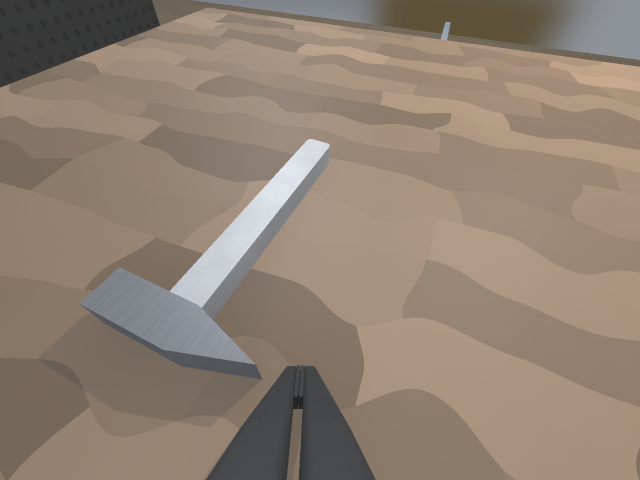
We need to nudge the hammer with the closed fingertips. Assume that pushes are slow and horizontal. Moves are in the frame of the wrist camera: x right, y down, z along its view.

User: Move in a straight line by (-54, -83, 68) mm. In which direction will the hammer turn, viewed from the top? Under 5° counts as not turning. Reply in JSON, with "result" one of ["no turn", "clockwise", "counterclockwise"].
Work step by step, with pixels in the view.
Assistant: The push goes from (300, 370) to (230, 207).
In the view, it goes mostly up.
The center of mass is at (181, 307). Projected to the push's height, it's at (185, 313).
The push's line passes right of the center of mass.
Pushing up, right of the center of mass, turns it counterclockwise.
Answer: {"result": "counterclockwise"}

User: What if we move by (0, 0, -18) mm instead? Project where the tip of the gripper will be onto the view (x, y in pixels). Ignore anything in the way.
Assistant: (297, 391)
